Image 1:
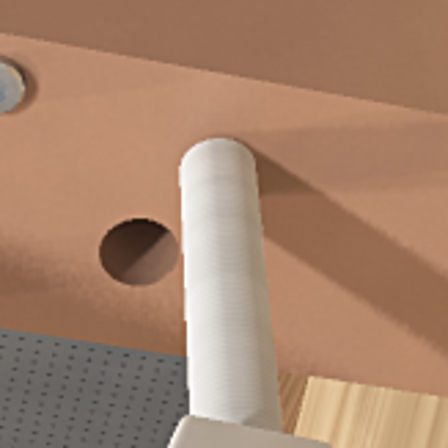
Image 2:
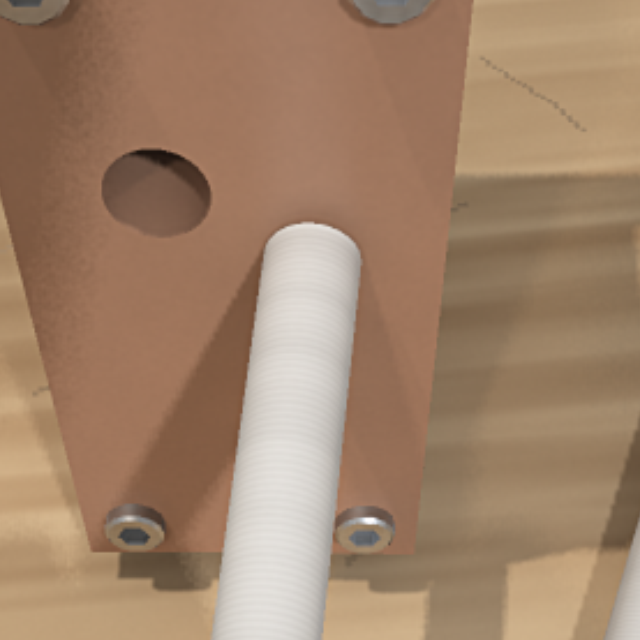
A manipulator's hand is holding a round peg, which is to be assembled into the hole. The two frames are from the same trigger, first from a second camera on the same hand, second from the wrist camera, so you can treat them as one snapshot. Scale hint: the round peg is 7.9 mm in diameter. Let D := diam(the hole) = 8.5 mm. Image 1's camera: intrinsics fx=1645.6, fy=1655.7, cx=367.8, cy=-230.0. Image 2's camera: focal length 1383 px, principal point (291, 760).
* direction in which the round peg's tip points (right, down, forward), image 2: [0.10, -0.92, 0.37]

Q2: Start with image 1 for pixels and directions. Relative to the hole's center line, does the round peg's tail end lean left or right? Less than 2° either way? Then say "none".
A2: right
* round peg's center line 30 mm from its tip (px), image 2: (273, 585)
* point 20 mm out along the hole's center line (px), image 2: (138, 397)
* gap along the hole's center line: 0.6 mm
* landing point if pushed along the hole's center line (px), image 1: (217, 166)
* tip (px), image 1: (217, 169)

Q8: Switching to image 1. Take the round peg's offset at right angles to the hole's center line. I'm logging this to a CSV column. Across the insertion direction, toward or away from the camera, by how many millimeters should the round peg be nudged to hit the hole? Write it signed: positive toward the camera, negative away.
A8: -10.9
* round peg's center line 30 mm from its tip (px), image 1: (233, 386)
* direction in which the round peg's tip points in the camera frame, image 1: [-0.13, -0.42, 0.90]
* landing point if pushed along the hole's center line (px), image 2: (312, 253)
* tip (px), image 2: (312, 259)

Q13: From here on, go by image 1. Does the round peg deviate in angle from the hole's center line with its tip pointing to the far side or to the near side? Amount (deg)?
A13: near side, 5.3°

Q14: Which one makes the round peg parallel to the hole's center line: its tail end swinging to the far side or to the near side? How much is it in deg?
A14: near side, 5.3°
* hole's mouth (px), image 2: (156, 194)
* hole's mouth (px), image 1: (139, 252)
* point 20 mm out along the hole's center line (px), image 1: (128, 380)

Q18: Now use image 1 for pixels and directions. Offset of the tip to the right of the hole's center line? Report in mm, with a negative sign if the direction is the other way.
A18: 7.8

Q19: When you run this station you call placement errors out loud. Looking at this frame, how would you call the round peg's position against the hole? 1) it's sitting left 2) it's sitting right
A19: 2

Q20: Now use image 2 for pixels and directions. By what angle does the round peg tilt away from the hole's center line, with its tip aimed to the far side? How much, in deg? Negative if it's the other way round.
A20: -4.6

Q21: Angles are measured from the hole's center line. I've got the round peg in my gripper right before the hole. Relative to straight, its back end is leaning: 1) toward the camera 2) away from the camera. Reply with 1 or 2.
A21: 2
